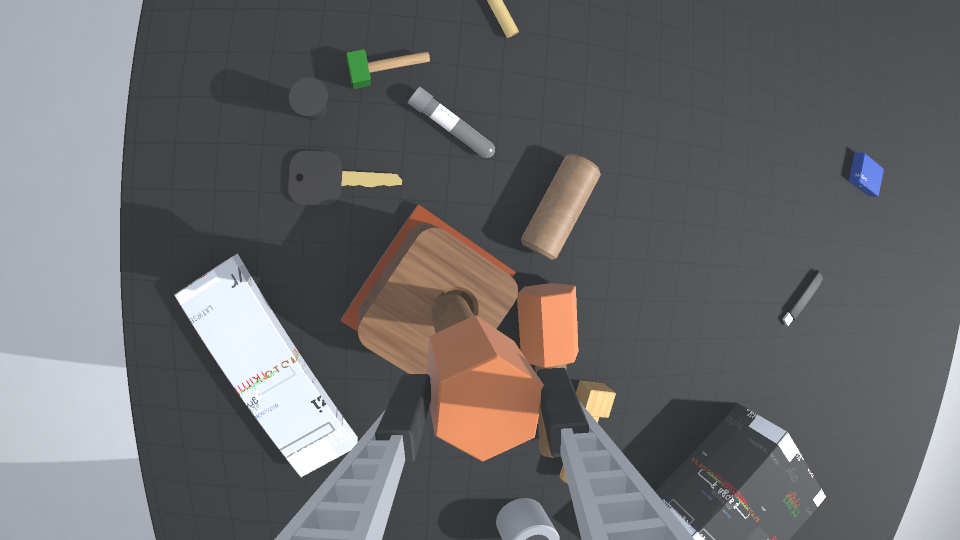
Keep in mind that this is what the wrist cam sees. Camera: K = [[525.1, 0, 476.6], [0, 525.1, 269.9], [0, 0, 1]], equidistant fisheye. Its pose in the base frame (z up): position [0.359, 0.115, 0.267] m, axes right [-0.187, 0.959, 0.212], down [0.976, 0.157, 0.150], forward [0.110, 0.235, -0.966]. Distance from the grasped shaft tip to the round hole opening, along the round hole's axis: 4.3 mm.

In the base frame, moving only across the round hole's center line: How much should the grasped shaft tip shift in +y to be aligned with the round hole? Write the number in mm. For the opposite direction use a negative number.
3.3
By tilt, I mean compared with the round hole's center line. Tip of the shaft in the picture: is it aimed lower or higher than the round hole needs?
higher
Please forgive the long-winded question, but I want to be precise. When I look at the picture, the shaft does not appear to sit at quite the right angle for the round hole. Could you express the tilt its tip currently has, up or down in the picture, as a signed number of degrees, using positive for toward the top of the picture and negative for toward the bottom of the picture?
+3°
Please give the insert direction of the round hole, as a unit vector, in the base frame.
[0.00, 0.00, -1.00]
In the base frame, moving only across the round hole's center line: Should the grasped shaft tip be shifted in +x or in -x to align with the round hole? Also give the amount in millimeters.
0.9 mm -x
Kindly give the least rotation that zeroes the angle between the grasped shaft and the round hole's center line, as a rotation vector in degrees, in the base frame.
[-2, -4, 0]
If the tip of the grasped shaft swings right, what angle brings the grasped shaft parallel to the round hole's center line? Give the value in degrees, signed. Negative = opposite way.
-3
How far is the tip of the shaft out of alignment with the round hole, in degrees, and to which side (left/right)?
3 degrees, right
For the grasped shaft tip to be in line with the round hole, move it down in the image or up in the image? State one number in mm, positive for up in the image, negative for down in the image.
0.3
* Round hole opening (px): (456,309)
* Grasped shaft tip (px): (450,312)
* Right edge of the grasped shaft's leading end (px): (469,312)
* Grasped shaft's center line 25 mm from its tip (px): (457,330)
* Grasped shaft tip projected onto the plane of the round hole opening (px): (448,310)
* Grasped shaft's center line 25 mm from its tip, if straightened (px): (460,327)
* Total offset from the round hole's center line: 3.4 mm
